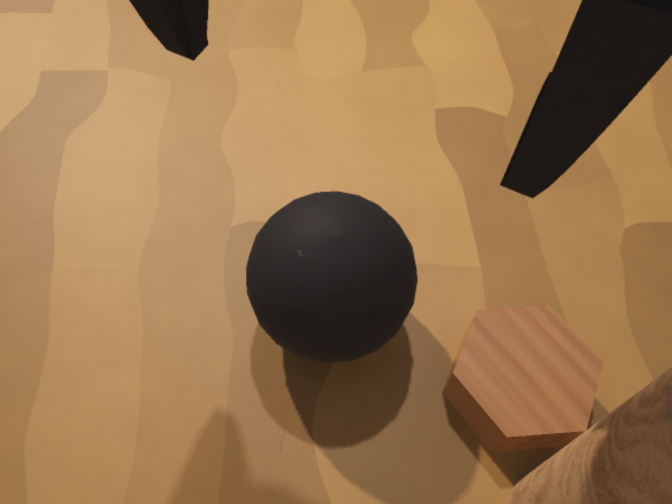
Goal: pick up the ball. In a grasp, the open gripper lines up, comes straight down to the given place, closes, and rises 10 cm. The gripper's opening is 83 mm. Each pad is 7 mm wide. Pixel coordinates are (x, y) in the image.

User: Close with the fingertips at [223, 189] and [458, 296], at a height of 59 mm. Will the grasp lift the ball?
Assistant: No.
